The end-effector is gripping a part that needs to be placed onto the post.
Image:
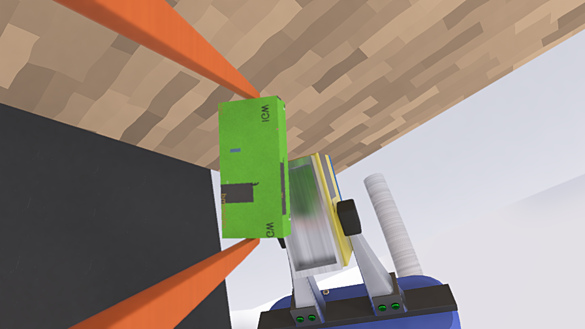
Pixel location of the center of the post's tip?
(302, 217)

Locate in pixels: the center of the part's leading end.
(259, 169)

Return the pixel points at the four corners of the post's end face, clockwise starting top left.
(265, 168), (310, 155), (342, 269), (294, 279)

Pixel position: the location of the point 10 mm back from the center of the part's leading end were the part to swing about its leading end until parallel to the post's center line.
(251, 169)

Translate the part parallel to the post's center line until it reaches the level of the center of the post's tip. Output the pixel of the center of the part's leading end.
(268, 169)

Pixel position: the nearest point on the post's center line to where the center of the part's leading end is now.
(296, 221)

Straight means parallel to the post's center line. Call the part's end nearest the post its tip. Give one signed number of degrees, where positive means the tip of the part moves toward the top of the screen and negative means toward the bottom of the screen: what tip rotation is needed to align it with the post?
4

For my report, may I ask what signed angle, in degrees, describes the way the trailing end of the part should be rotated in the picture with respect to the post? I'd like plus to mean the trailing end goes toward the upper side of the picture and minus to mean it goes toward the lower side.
-4°

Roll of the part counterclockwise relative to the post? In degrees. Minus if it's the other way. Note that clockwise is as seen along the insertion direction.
-12

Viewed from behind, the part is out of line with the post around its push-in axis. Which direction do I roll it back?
Counterclockwise

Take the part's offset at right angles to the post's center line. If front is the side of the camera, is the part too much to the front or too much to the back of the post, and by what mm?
Too much to the back, 11.0 mm.

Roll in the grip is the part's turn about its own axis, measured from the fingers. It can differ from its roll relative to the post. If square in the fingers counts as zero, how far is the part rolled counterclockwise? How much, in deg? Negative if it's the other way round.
4
